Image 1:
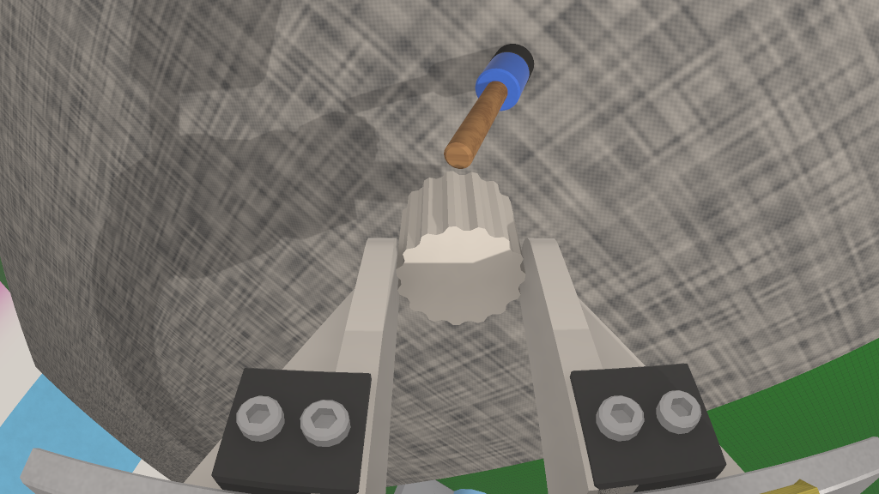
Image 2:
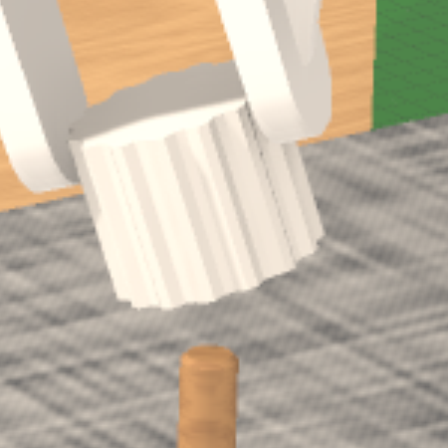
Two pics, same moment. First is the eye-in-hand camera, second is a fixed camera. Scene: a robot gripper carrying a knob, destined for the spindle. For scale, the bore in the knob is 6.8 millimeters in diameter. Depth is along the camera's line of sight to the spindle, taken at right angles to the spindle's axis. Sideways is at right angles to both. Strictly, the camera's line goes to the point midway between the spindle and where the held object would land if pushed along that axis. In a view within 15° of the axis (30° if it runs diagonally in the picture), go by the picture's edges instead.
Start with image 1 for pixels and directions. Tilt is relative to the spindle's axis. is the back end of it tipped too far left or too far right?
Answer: right
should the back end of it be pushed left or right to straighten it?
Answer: left
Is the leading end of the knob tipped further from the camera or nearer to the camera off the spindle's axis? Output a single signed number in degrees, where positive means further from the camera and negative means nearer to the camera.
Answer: +9
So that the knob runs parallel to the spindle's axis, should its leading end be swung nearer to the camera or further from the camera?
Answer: nearer
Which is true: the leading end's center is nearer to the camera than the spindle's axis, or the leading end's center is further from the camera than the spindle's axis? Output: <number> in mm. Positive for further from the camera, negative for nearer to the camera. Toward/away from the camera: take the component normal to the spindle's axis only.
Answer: +10.3
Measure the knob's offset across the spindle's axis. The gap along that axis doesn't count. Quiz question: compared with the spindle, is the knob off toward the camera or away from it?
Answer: Away from it
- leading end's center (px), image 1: [457, 219]
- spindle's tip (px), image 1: [457, 157]
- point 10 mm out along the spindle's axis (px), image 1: [443, 180]
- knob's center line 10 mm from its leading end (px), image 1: [459, 247]
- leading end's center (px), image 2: [219, 263]
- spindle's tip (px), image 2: [209, 353]
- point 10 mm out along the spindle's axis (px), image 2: [212, 269]
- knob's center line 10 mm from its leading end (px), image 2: [194, 182]
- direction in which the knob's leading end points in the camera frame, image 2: [0.32, 0.88, 0.34]
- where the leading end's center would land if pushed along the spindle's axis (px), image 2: [218, 313]
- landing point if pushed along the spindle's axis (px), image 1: [465, 204]
